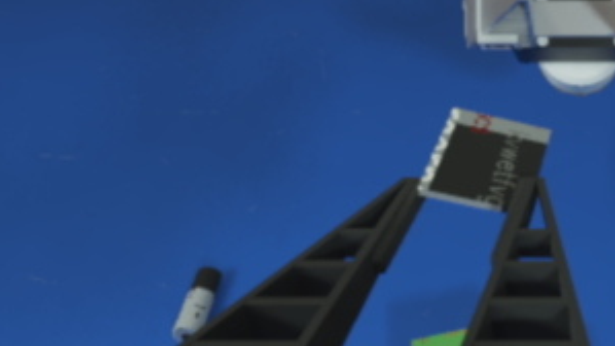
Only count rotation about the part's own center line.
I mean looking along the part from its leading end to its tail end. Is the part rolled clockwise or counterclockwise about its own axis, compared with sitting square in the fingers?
Counterclockwise

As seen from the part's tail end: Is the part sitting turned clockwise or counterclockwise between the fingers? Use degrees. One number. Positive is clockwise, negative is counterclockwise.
16

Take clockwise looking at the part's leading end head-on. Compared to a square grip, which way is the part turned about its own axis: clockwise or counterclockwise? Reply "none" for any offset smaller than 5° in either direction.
Counterclockwise

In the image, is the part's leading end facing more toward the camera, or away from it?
Away

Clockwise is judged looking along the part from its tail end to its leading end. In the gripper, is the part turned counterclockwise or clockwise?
Clockwise
